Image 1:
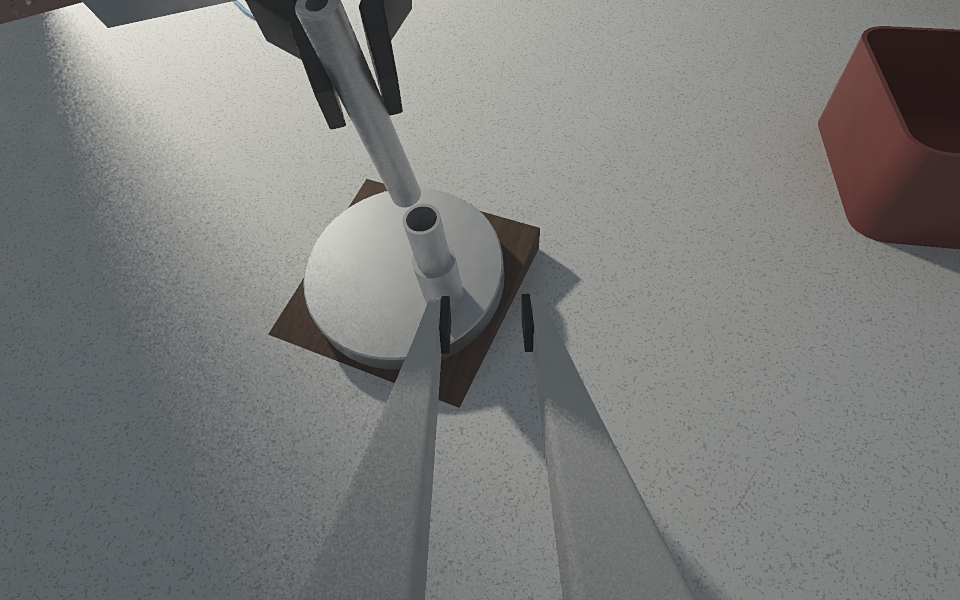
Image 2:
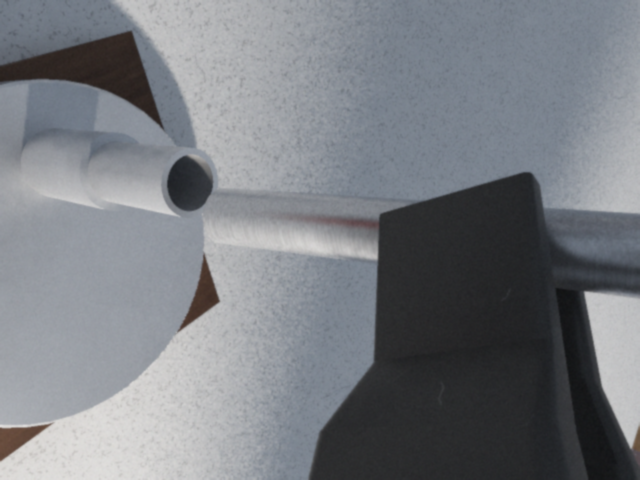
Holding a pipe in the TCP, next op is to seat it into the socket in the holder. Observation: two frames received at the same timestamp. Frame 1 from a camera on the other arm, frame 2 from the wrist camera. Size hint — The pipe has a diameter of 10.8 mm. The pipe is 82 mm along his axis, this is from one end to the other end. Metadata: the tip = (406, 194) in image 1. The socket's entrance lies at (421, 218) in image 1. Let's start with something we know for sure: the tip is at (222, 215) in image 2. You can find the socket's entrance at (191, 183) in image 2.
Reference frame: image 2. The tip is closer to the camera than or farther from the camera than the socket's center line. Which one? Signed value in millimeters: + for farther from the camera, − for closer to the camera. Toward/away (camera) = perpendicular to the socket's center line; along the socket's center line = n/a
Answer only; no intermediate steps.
+1.1

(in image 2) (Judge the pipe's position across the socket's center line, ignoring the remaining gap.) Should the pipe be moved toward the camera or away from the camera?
toward the camera

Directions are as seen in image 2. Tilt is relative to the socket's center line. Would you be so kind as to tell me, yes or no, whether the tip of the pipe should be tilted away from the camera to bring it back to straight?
Yes

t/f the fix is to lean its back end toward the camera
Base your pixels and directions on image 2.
true

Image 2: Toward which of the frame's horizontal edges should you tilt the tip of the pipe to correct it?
Toward the top edge

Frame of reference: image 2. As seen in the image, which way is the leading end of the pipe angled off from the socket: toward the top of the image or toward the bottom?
bottom

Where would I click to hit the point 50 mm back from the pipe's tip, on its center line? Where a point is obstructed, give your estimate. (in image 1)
(361, 98)

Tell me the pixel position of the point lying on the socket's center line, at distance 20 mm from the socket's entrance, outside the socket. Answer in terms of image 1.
(410, 183)

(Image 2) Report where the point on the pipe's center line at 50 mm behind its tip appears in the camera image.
(474, 240)

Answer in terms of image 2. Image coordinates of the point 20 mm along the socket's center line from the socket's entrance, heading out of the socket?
(259, 193)

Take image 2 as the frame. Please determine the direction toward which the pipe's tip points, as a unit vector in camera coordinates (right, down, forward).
[-0.83, -0.09, 0.55]

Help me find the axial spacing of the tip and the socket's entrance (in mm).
9.9 mm

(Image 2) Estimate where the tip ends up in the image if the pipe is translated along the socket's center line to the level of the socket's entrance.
(191, 209)

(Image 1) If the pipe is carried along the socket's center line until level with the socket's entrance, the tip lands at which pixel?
(411, 211)

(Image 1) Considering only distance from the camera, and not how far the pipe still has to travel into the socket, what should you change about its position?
Move it closer to the camera

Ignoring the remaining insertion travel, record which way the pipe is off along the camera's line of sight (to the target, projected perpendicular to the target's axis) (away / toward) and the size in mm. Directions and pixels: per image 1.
Away, 4.7 mm
